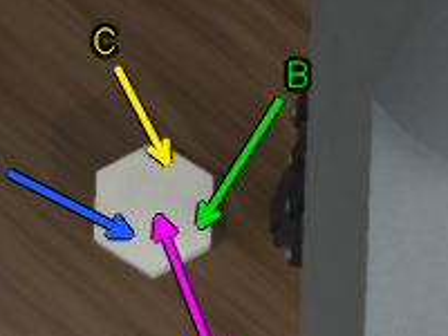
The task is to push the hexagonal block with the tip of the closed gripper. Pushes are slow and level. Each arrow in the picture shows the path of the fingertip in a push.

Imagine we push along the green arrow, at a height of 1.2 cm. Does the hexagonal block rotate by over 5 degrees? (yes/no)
yes
